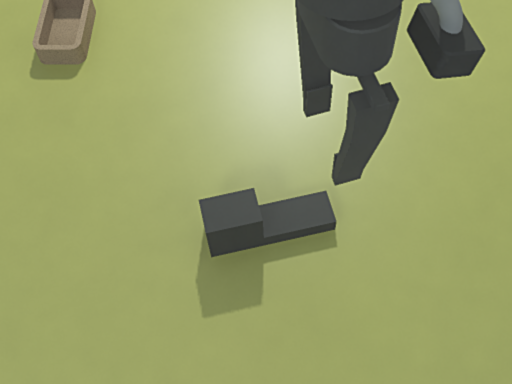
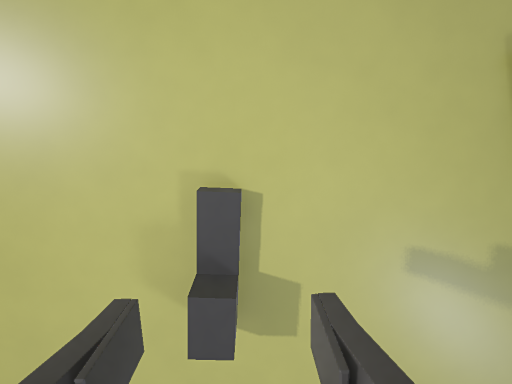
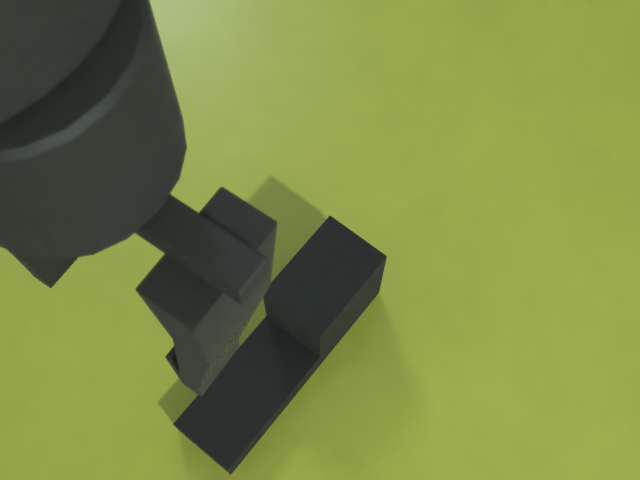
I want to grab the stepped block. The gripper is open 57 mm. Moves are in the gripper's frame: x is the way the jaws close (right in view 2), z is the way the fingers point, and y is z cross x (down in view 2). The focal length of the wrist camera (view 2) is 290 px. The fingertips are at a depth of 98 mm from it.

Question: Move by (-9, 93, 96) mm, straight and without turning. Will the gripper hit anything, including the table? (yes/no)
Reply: no

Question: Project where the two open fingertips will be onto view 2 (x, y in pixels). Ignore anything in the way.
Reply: (191, 351) and (269, 349)

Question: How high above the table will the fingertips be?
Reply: 61 mm

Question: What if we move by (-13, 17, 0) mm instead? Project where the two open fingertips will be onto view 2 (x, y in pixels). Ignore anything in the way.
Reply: (109, 369) and (272, 364)

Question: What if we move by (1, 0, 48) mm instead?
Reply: (179, 262) and (293, 259)
